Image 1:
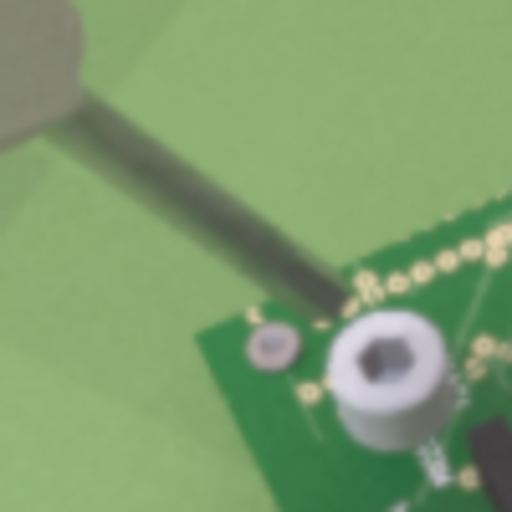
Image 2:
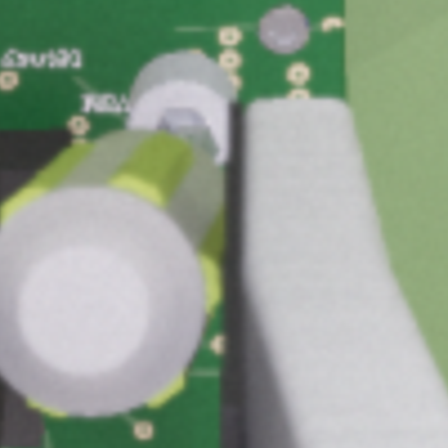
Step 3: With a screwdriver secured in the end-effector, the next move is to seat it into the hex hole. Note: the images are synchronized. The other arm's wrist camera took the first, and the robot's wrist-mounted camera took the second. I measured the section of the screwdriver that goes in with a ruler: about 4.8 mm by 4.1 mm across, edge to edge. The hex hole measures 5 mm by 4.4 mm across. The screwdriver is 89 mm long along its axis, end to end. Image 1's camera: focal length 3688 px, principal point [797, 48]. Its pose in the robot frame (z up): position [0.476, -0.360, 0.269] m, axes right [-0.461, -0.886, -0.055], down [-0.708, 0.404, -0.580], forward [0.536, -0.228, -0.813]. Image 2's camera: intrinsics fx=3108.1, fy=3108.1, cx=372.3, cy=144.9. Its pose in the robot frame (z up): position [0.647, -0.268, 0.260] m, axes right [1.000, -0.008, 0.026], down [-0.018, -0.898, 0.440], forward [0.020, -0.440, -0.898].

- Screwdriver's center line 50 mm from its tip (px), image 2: [142, 224]
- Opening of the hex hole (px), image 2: [181, 132]
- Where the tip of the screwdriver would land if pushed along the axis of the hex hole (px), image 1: [346, 361]
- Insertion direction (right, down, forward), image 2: [-0.03, -0.44, 0.90]

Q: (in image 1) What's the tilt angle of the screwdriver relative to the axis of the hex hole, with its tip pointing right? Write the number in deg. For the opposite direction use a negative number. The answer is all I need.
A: 20
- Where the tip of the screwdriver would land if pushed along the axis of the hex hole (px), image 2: [196, 101]
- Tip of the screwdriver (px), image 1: [327, 299]
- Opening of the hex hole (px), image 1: [386, 358]

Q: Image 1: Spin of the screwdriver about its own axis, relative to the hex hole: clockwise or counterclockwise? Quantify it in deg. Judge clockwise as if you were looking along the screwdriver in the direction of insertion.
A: Clockwise, 1°

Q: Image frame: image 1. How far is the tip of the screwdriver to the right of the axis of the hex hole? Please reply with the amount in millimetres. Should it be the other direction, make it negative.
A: -3

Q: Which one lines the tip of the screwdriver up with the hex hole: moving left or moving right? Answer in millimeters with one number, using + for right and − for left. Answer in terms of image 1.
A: 3
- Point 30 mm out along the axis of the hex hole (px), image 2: [170, 295]
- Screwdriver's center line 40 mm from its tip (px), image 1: [72, 118]

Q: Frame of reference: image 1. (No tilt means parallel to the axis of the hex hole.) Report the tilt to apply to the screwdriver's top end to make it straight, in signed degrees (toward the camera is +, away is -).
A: -6°

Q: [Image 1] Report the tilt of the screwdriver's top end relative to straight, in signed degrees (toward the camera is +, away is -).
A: +6°
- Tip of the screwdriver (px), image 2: [193, 149]
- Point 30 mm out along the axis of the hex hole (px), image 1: [328, 155]

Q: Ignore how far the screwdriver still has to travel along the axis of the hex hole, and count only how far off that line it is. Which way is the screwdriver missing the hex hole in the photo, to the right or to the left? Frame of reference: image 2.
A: It's missing it to the right.

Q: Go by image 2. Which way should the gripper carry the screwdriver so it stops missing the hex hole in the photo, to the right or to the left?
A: It should carry it to the left.
